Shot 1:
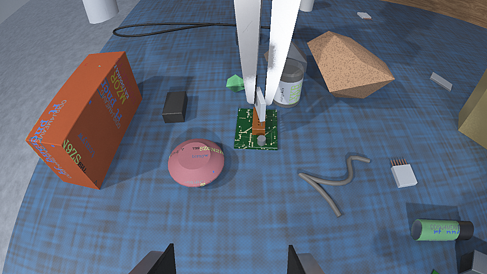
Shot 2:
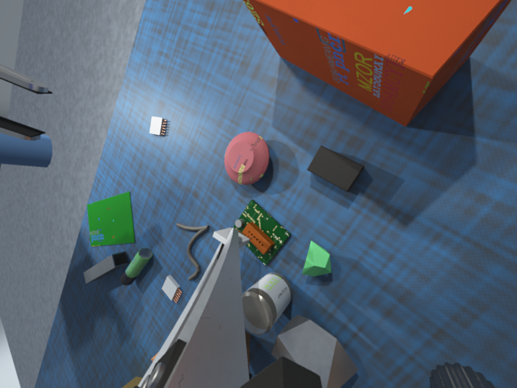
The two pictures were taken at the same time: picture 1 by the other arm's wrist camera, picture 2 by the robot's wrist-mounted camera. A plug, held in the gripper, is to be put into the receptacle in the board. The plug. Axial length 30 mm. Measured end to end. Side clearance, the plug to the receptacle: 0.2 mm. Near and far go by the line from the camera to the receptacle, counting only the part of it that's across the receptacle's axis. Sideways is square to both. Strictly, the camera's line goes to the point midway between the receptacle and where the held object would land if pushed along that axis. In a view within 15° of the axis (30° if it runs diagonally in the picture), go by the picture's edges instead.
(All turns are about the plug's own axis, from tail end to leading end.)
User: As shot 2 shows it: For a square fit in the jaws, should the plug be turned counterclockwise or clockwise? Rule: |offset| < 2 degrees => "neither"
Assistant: clockwise

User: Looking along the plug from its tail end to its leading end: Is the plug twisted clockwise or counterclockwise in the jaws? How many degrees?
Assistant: 20 degrees counterclockwise

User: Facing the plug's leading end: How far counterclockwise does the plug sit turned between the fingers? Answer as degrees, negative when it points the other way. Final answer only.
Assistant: -20
